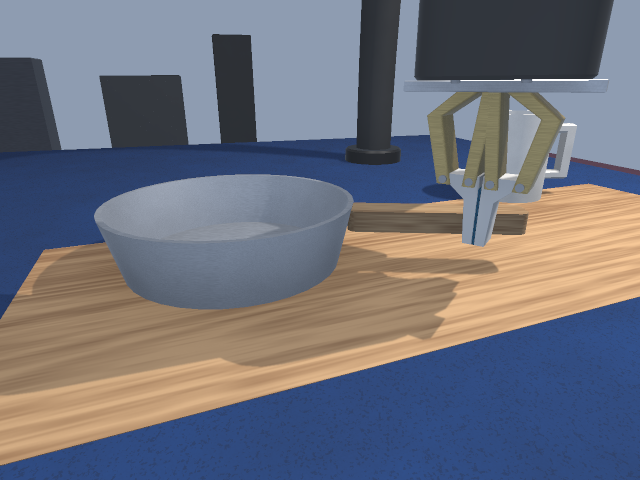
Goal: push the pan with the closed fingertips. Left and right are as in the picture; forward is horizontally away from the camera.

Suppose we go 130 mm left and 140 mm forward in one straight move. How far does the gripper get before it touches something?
About 9 mm
